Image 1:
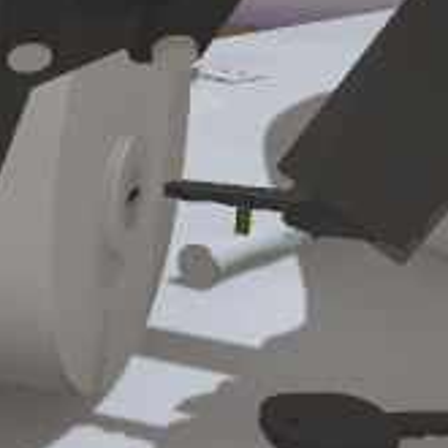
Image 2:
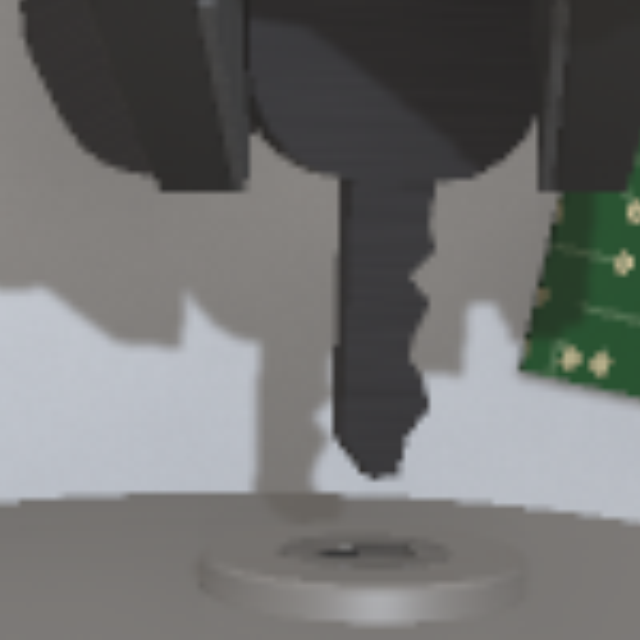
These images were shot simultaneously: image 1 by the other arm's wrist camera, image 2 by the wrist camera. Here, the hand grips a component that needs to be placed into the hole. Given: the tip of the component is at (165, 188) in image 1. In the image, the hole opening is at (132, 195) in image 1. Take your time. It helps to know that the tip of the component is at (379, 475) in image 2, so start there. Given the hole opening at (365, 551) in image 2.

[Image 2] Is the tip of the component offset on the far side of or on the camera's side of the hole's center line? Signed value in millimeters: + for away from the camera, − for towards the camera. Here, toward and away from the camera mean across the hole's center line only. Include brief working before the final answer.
Image 2: tip at (379, 475), hole at (365, 551)
Image 1: tip at (165, 188), hole at (132, 195)
Let g be the gap along the axis, d the offset away from image 2's camera, and s the offset to the right in image 2
s ≈ 0.8 mm
In image 2 it looks 5.6 mm out along the axis: 0.98 g + 0.2 d = 5.6
In image 1 it looks -2.0 mm across the axis (down is positive): 1.0 d - 0.08 s = -2.0
Solving: g = 6.1 mm, d = -1.9 mm
So: -1.9
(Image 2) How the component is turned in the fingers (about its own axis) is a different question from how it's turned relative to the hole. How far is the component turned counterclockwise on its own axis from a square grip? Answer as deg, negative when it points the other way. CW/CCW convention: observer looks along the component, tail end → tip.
24
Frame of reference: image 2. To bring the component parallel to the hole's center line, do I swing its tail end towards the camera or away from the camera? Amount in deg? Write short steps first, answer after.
If it were straight, the component would be seen about 81° from end-on
It's seen about 81° from end-on
Its tail end leans 81 - 81 = 0°
So: 0°
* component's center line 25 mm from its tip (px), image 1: (306, 203)
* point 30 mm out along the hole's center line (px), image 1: (298, 214)
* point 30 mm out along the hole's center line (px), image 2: (377, 146)
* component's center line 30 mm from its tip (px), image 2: (394, 63)
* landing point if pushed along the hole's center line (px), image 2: (377, 557)
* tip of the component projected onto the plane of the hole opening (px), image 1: (133, 185)
